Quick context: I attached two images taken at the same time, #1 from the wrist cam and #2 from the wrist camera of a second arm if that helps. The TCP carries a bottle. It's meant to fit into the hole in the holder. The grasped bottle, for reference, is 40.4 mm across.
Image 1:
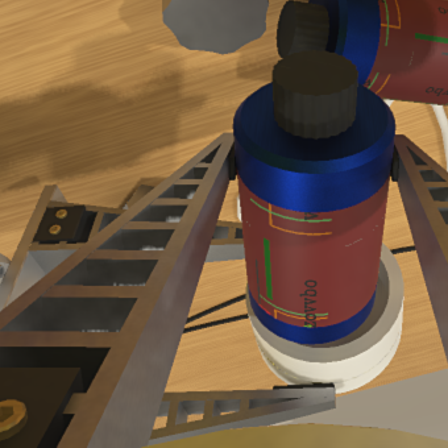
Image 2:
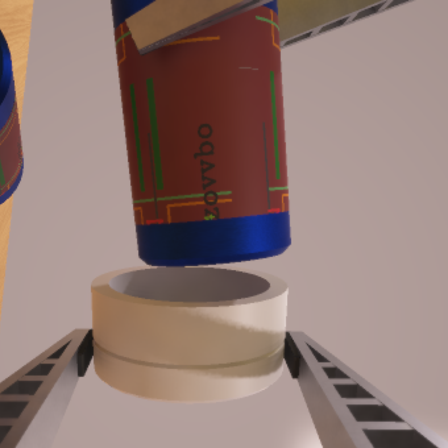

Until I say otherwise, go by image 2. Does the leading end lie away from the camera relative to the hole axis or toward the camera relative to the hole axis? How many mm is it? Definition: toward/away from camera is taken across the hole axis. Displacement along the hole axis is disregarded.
3.2 mm toward

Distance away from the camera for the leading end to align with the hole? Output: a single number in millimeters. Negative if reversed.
3.2

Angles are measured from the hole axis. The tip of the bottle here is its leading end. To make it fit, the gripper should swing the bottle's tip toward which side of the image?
Left

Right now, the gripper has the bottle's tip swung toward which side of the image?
Right

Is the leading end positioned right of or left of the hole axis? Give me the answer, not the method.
right

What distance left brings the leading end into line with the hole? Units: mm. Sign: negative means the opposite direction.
6.7

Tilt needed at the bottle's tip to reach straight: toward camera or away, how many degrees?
Away, 5°

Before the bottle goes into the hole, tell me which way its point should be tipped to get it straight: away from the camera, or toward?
Away
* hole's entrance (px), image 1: (324, 285)
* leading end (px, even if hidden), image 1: (312, 291)
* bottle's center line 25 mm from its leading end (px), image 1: (313, 238)
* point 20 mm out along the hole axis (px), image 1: (320, 251)
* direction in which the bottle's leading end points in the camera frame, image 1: [-0.03, 0.79, 0.61]
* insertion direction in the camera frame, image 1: [0.06, 0.72, 0.69]
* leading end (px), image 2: (215, 257)
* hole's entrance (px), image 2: (189, 282)
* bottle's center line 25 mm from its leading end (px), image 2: (207, 160)
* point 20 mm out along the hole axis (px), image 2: (190, 208)
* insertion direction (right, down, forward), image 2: [-0.02, 0.96, 0.28]
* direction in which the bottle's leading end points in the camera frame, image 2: [0.09, 0.98, 0.20]
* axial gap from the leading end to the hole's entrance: 7.6 mm
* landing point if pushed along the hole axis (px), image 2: (214, 285)
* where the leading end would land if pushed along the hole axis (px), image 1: (314, 303)

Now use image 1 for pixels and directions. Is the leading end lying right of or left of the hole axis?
left

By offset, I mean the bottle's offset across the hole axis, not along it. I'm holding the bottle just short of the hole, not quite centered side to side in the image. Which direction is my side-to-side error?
Leftward.
